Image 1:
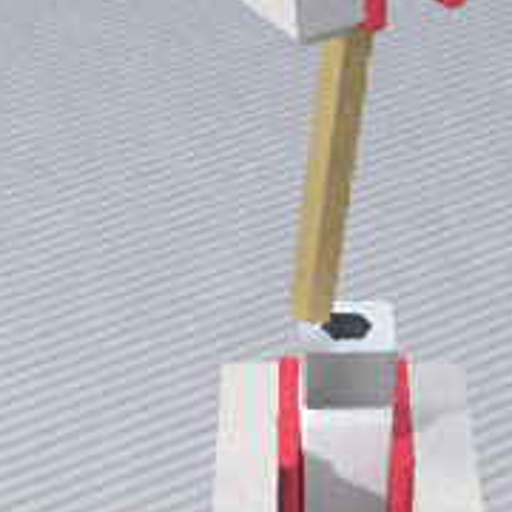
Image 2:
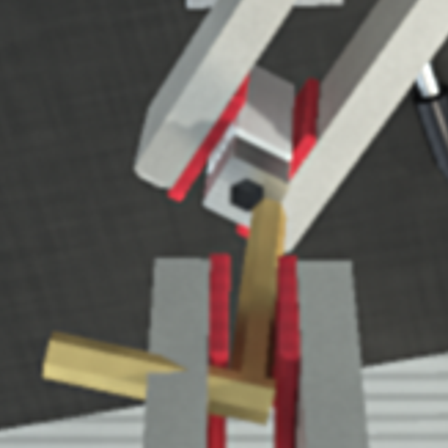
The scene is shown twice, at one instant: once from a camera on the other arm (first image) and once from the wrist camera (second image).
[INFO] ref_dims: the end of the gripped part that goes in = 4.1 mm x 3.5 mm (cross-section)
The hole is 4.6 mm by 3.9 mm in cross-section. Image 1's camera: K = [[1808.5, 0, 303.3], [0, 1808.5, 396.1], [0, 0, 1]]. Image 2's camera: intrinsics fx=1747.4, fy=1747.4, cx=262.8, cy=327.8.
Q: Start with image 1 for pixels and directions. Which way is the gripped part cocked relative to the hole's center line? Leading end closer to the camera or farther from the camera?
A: farther
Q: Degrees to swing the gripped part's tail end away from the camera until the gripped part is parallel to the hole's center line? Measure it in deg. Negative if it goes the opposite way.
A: 8
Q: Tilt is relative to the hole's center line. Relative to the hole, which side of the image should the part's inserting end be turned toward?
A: Right
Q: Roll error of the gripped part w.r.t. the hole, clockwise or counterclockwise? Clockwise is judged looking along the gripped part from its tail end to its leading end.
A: counterclockwise
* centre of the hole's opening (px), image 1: (346, 326)
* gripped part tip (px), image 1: (310, 310)
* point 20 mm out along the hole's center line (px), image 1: (351, 114)
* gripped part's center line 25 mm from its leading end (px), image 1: (344, 63)
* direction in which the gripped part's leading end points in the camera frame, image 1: [-0.10, 0.69, 0.72]
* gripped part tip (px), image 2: (269, 213)
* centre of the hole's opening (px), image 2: (246, 195)
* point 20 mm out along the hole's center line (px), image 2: (238, 284)
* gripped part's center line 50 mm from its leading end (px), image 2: (248, 394)
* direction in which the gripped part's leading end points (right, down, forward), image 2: [0.04, -0.38, 0.93]
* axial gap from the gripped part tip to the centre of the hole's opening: 1.7 mm
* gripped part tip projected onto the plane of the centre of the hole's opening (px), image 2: (269, 206)
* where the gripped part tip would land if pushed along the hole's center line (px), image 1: (310, 327)
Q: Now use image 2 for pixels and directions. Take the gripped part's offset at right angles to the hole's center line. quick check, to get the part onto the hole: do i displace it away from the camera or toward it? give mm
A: toward the camera, 1.3 mm
